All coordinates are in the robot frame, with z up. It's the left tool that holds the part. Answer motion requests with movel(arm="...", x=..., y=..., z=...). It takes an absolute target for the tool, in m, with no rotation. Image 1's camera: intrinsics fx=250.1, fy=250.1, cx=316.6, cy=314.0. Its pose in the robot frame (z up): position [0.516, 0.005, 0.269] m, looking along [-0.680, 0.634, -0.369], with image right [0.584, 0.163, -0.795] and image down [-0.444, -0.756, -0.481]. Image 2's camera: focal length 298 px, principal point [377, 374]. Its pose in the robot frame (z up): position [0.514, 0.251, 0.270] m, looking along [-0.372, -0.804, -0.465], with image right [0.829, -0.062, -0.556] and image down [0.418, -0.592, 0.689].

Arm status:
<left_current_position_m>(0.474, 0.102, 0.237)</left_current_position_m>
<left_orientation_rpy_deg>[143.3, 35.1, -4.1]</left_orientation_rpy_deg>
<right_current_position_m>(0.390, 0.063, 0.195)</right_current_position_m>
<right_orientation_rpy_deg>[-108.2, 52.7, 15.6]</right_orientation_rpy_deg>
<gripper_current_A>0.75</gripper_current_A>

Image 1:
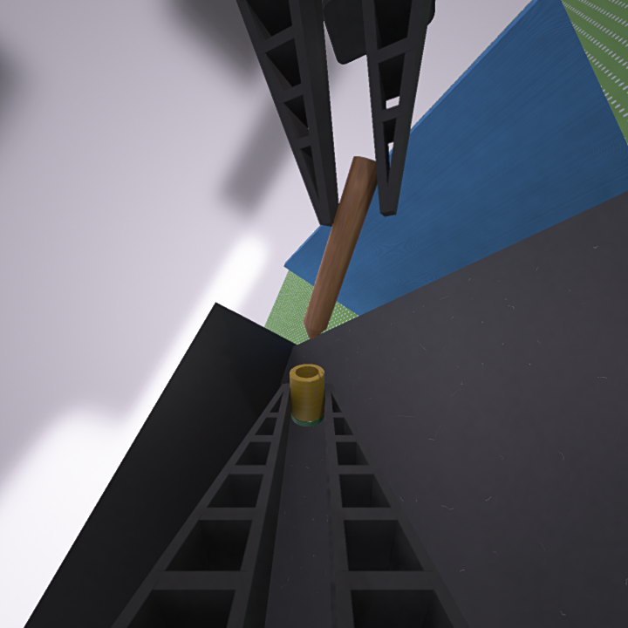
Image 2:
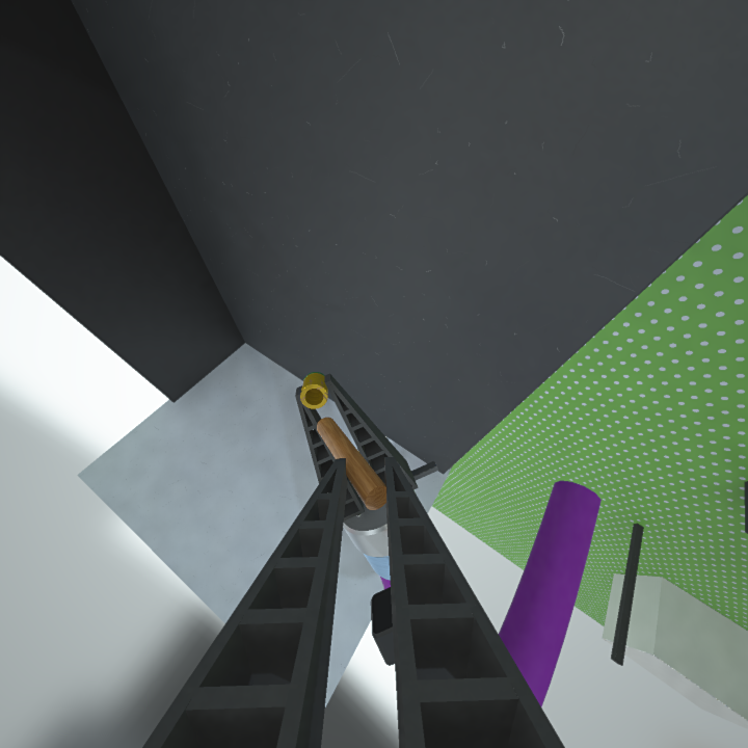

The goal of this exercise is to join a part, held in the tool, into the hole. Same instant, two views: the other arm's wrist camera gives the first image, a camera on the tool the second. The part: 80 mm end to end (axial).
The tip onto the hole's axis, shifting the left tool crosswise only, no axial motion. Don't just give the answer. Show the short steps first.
Now at (0.474, 0.102, 0.237)
Move by (-0.006, 0.007, 0.000)
x: 0.474 - 0.006 = 0.468
y: 0.102 + 0.007 = 0.109
z: 0.237 + 0.000 = 0.237
Answer: movel(arm="left", x=0.468, y=0.109, z=0.237)
